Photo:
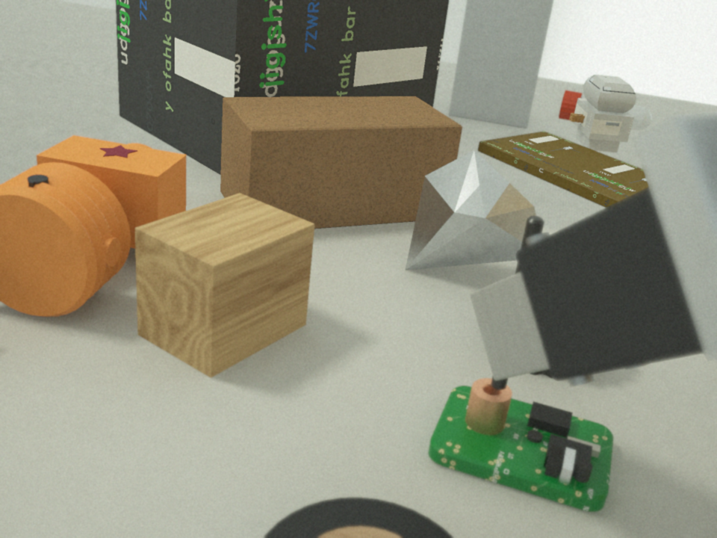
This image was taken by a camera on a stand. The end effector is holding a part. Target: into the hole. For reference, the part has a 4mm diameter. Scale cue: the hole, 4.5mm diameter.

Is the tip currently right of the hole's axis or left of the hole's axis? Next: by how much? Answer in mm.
1.3 mm right

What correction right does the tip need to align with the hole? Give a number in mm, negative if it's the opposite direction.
-1.3

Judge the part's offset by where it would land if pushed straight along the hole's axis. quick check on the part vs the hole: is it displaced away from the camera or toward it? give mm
toward the camera, 0.9 mm

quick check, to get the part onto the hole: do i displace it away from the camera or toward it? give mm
away from the camera, 0.9 mm

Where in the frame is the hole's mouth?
[492, 389]

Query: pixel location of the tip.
[498, 387]

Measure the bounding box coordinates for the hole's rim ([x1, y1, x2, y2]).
[483, 384, 500, 395]

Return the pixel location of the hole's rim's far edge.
[493, 385]

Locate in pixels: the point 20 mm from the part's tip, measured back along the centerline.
[513, 320]

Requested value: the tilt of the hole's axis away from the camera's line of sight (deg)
56.3

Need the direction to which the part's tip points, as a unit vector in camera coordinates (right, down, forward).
[-0.11, 0.89, 0.45]

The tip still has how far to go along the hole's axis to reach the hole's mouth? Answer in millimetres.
1.9 mm

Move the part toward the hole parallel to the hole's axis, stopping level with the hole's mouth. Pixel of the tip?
[496, 393]

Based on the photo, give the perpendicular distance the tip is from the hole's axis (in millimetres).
1.6
